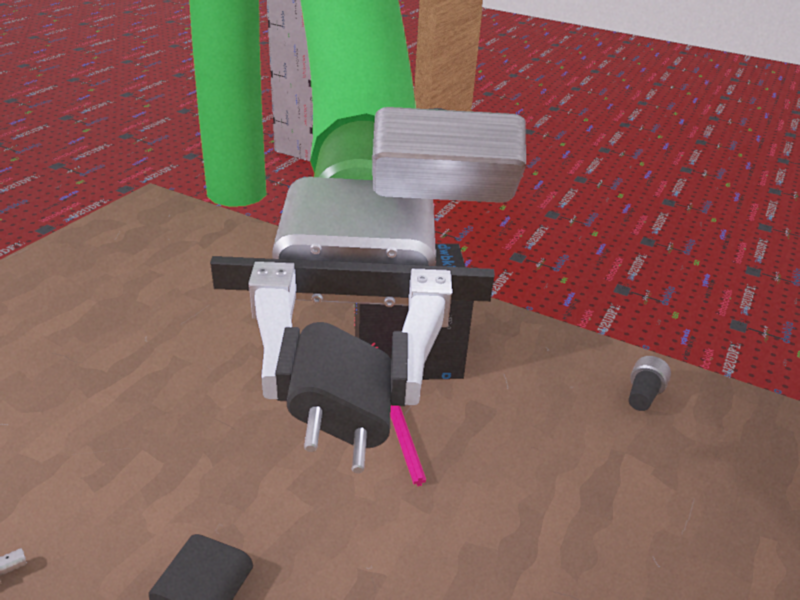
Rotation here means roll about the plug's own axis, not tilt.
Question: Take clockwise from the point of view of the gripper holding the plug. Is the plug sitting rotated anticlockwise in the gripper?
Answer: Yes

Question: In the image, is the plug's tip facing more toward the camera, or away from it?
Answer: Toward

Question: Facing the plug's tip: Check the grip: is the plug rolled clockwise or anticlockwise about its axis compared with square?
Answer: Clockwise
